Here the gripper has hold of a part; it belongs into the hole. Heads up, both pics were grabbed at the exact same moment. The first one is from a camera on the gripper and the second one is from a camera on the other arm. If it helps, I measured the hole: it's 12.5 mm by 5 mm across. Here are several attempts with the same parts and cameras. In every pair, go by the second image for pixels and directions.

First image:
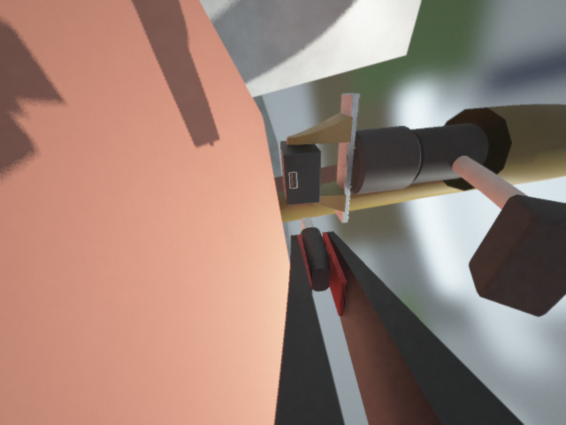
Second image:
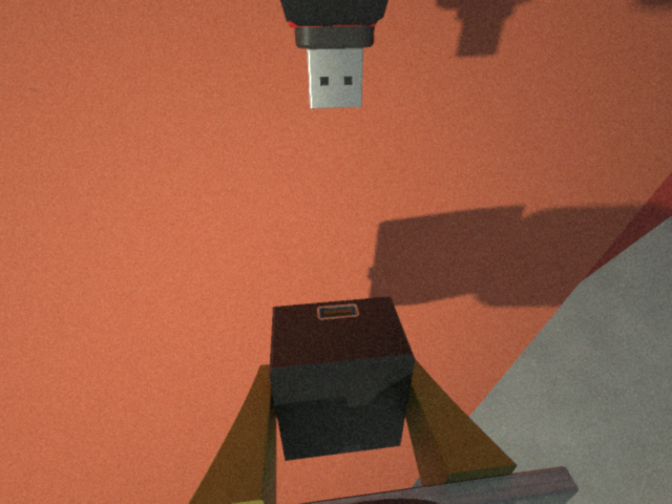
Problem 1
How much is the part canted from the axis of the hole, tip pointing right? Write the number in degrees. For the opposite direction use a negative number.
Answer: 0
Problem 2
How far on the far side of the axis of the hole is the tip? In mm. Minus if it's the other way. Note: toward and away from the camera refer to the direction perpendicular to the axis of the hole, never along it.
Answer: 0.0
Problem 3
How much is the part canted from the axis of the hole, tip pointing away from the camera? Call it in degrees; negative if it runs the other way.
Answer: 0
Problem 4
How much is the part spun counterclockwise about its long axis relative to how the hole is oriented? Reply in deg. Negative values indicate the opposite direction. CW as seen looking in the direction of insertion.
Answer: 0

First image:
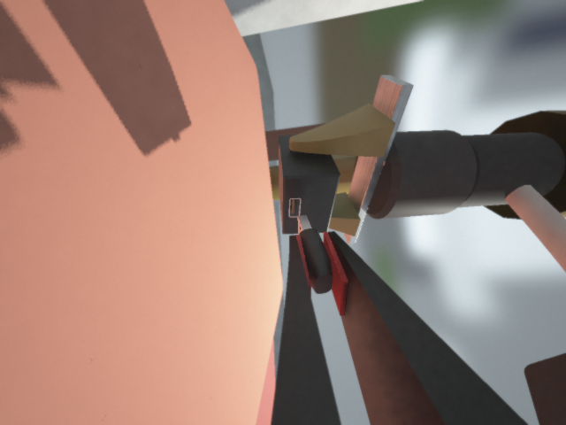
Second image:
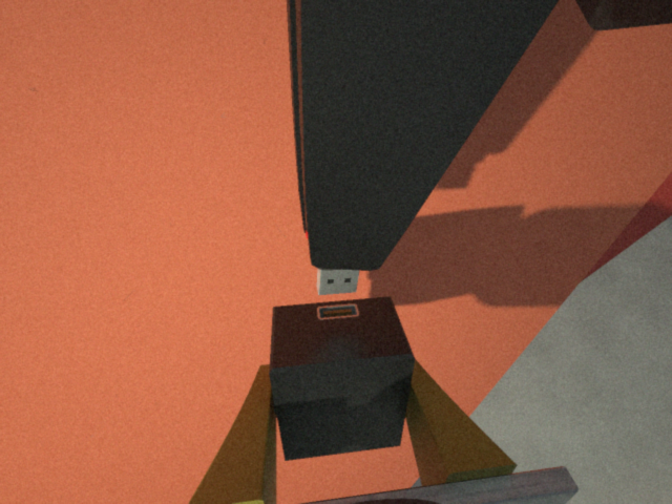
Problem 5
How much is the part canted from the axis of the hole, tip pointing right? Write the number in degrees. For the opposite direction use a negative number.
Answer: -5
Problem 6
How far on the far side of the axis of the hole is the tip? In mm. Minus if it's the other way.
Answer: -2.7
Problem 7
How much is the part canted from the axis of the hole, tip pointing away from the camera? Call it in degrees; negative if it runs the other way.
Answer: 5
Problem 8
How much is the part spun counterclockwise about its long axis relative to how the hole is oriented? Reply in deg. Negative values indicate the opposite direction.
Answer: 4

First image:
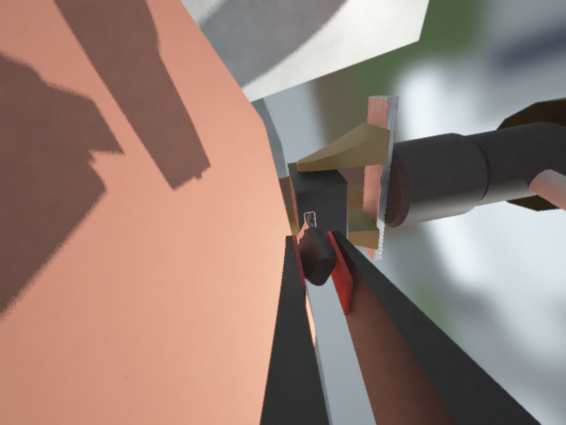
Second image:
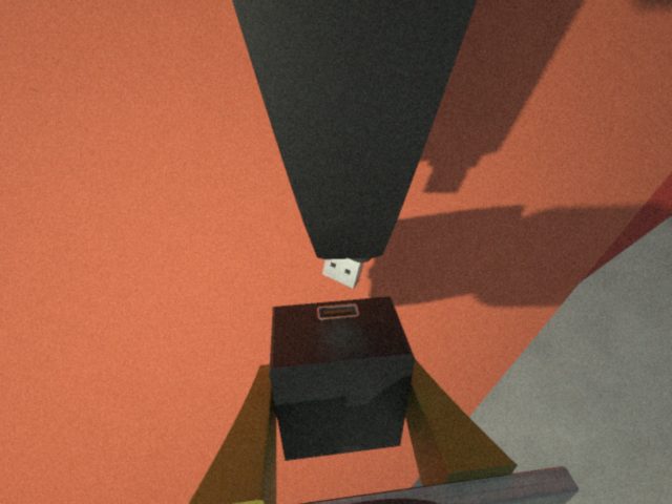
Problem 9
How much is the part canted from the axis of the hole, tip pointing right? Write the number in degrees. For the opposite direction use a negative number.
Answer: -11
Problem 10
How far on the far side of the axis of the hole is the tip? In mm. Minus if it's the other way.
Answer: 5.0
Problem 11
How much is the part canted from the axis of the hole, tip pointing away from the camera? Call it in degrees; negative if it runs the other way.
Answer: 2
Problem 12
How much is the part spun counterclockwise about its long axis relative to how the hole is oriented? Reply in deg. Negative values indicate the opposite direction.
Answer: -34
